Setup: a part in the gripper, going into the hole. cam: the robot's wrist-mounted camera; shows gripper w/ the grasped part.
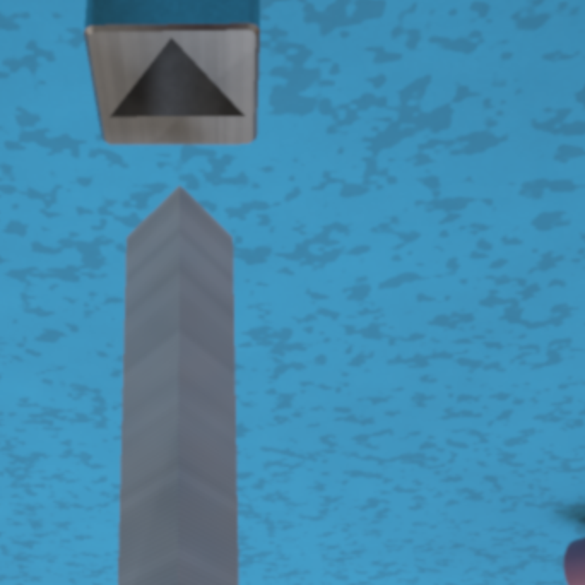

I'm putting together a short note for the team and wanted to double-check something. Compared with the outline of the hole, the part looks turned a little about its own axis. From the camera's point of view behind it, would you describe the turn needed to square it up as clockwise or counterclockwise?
Counterclockwise
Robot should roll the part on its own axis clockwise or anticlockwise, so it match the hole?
anticlockwise
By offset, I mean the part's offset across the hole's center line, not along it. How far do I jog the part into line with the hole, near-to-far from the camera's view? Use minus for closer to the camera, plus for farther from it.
-8.8 mm
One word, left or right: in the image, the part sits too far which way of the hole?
right
